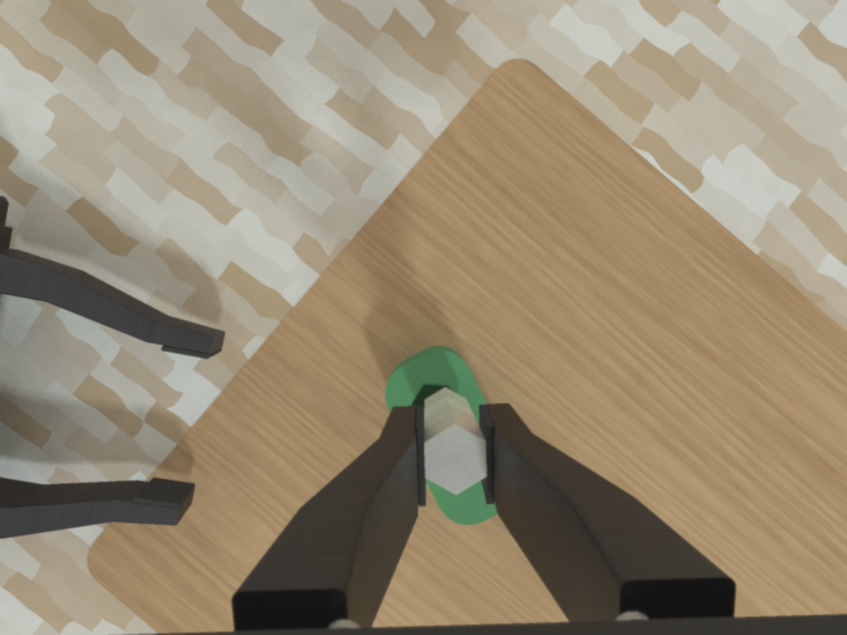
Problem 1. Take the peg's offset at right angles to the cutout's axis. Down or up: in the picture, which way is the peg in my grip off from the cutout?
down

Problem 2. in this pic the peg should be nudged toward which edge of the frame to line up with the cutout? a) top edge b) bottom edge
a

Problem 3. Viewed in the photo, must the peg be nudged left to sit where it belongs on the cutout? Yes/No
Yes
